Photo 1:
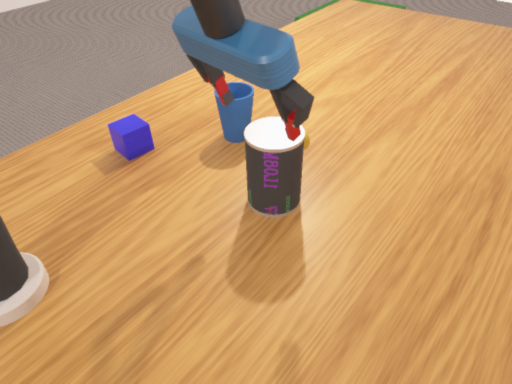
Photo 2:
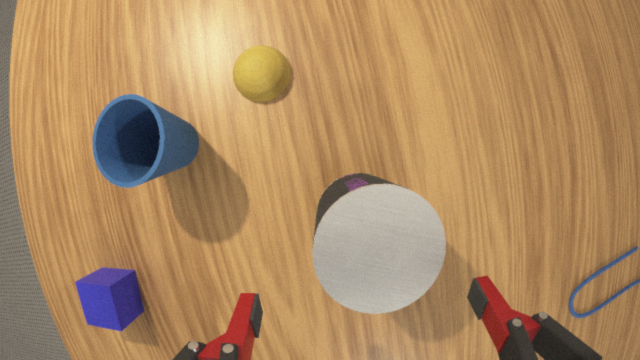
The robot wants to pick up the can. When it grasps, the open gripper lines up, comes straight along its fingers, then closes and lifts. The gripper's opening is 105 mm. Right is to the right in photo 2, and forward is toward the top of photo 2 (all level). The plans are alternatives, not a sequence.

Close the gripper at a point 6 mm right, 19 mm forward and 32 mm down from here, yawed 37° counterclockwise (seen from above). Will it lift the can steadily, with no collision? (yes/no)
yes

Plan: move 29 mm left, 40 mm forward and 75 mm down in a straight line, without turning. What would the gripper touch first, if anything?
The can

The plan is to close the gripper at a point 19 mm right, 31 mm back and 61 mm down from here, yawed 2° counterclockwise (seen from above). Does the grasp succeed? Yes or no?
No

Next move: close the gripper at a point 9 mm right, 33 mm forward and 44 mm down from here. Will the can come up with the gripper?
Yes

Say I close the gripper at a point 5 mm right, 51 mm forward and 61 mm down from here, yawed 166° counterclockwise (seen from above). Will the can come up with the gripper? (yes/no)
no

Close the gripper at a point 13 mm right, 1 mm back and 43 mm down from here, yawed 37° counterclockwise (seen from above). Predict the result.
It's held firmly, and lifts cleanly.
